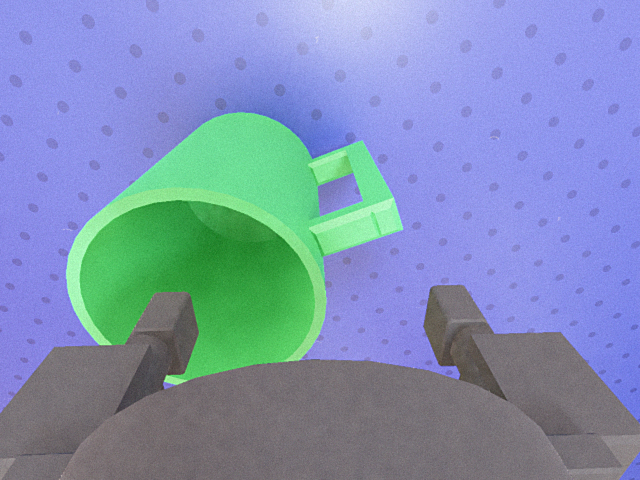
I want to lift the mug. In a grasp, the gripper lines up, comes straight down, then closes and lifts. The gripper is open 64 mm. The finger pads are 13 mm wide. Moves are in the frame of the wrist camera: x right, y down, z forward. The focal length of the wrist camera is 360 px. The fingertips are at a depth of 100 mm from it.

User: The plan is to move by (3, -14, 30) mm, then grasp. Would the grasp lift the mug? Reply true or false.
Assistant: true

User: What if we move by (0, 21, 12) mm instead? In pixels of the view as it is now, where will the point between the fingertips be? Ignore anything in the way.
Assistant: (313, 371)

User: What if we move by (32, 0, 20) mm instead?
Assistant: (409, 298)

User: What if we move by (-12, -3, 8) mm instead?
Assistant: (273, 294)

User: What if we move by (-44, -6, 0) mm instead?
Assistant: (153, 288)

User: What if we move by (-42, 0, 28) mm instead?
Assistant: (196, 294)

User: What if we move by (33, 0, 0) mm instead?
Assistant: (430, 310)

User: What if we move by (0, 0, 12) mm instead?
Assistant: (312, 302)

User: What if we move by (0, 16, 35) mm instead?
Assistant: (313, 335)
